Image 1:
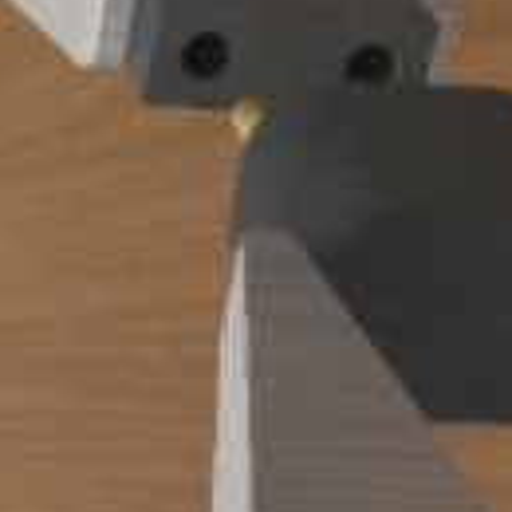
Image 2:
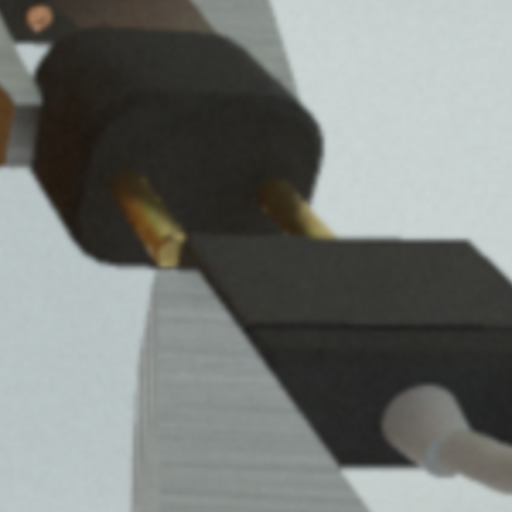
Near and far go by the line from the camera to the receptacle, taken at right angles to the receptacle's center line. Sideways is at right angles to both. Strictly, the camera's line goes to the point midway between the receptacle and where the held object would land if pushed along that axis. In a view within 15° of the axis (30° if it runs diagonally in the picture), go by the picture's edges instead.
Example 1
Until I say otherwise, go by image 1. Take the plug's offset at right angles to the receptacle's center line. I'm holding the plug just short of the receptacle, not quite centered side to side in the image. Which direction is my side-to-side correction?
Leftward.
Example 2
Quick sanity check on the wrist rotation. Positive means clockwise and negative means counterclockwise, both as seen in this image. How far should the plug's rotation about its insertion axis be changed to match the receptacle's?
2.0°
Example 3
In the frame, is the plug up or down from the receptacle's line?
It's down from the line in the frame.
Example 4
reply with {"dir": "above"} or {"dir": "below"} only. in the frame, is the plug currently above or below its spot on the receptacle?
{"dir": "below"}
